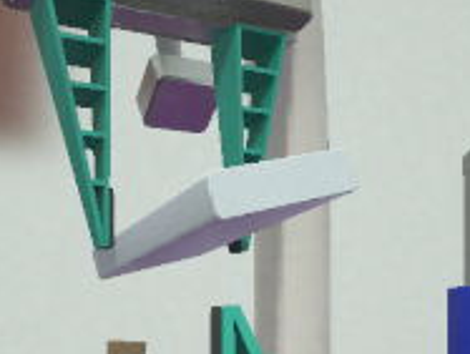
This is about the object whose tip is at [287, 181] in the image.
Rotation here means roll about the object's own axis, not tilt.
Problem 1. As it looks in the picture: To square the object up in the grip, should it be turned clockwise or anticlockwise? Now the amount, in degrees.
14° clockwise

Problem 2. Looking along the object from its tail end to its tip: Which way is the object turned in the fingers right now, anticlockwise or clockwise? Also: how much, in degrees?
14° clockwise
